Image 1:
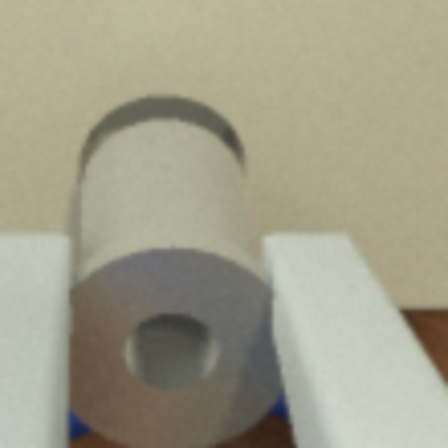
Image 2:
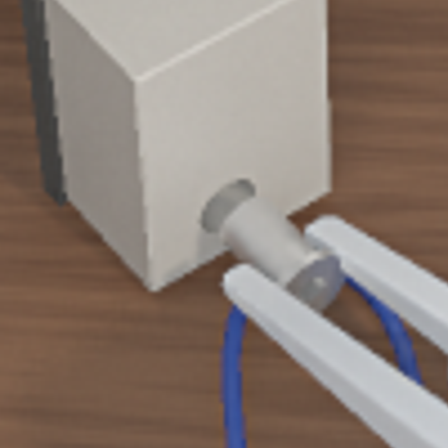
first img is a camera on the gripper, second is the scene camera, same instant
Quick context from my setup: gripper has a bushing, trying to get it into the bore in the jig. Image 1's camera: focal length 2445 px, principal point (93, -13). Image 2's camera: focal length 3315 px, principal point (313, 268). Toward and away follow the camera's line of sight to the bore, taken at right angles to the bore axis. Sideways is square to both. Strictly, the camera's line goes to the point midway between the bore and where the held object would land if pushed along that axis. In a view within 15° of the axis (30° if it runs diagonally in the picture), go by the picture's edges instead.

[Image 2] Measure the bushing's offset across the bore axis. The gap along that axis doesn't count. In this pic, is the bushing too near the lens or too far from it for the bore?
Too near
